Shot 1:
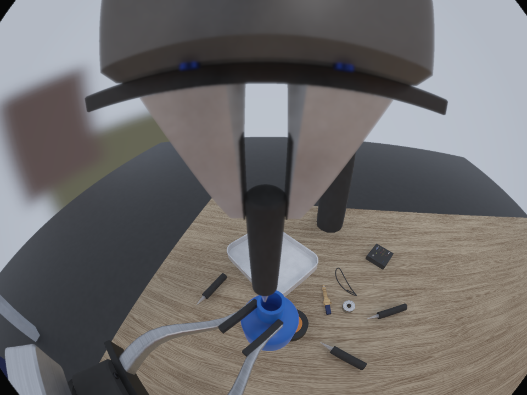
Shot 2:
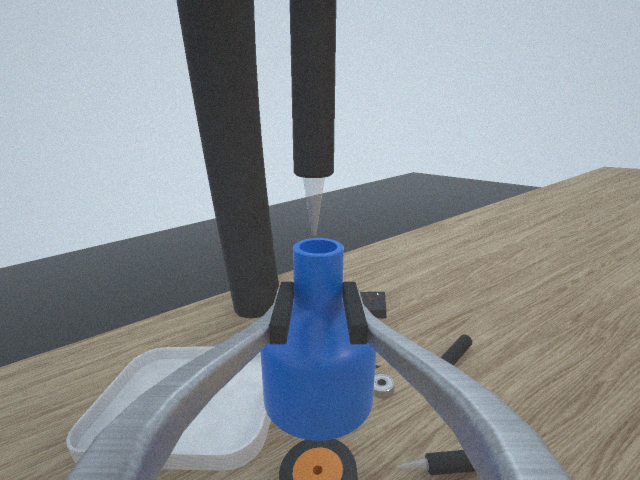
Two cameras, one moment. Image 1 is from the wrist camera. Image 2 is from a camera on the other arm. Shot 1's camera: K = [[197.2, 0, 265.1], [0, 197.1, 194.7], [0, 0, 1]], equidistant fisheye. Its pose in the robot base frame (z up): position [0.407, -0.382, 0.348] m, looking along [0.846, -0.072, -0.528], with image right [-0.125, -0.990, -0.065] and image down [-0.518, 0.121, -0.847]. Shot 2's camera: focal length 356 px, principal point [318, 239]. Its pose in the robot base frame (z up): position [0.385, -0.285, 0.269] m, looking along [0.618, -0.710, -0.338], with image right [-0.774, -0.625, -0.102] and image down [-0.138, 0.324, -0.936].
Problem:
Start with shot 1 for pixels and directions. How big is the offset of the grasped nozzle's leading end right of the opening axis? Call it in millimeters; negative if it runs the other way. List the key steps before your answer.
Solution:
Tip at [264, 301], opening at [271, 301]
Gap along the axis ≈ 6.5 mm
Pushed straight in, it lands at [264, 304]
Its miss has a component of 6.4 px left
Scale that way ≈ 1.42 px/mm
Offset = 6.4 / 1.42 = 4.5 mm
=> -4.5
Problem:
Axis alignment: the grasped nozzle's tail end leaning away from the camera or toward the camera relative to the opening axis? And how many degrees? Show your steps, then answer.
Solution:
If it were straight, the grasped nozzle would be seen about 23° from end-on
It's seen about 23° from end-on
Its tail end leans 23 - 23 = 0°
=> 0°
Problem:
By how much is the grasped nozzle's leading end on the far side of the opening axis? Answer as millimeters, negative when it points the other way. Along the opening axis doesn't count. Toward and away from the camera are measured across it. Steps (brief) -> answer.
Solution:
Shot 1: tip at [264, 301], opening at [271, 301]
Shot 2: tip at [314, 235], opening at [318, 246]
Let g be the gap along the axis, d the offset away from shot 1's camera, and s the offset to the right in shot 1
s ≈ -4.5 mm
In shot 1 it looks -0.1 mm out along the axis: 0.39 g + 0.92 d + 0.04 s = -0.1
In shot 2 it looks 4.3 mm out along the axis: 0.93 g + 0.27 d + 0.24 s = 4.3
Solving: g = 6.6 mm, d = -2.7 mm
=> -2.7
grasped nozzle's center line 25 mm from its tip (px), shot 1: [264, 284]
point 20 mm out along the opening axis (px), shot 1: [272, 289]
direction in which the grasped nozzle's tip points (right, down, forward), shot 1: [-0.01, 0.81, 0.59]
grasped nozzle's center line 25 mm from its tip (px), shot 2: [313, 169]
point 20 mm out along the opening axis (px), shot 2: [318, 197]
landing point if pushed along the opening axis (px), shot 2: [314, 250]
